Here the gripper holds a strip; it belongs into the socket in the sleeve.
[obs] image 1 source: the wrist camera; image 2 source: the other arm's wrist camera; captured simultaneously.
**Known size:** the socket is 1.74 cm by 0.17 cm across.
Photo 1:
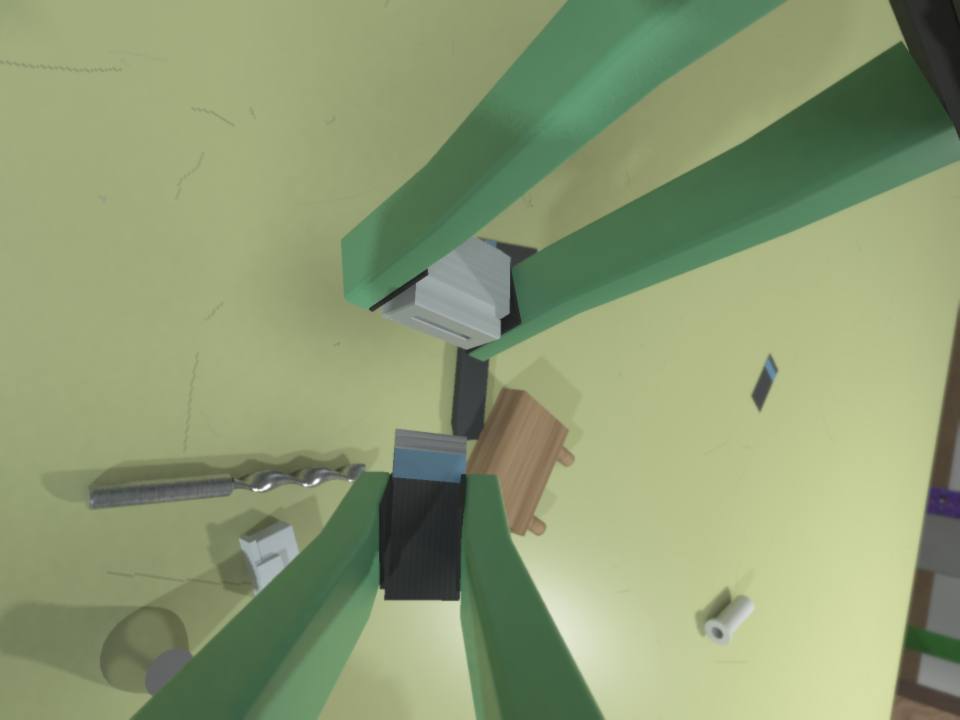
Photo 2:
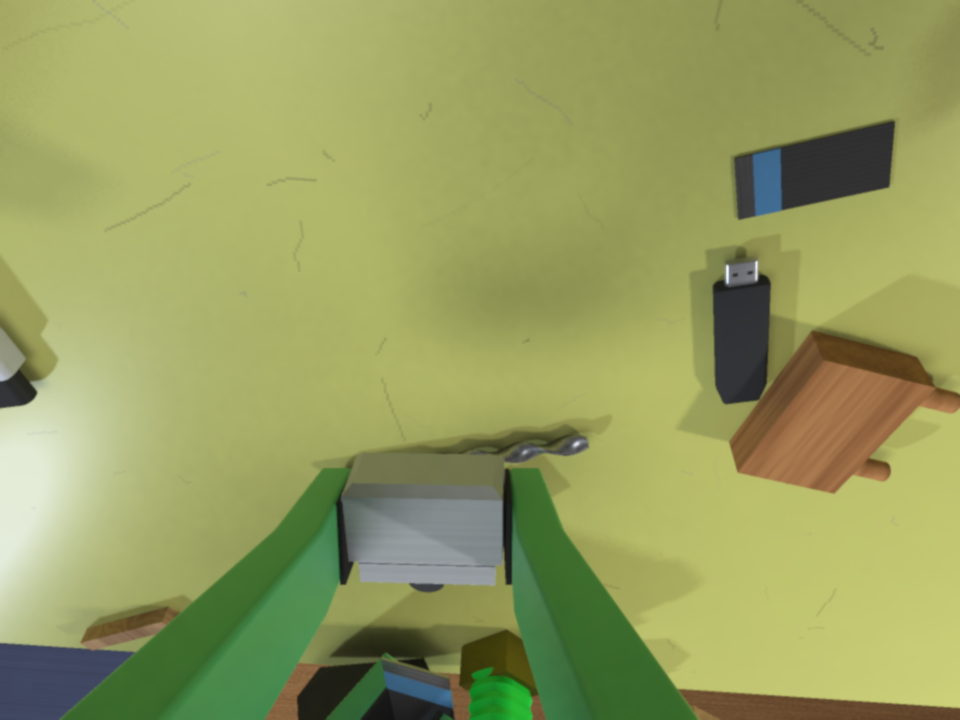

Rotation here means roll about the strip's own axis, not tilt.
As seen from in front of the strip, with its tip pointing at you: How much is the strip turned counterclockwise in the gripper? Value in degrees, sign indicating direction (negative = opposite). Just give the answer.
28

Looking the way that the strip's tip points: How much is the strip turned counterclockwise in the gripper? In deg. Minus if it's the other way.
-28

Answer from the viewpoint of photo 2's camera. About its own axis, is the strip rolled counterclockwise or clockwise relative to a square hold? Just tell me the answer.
Counterclockwise

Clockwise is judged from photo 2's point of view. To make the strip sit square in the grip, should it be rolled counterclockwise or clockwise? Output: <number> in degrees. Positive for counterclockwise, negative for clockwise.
-28
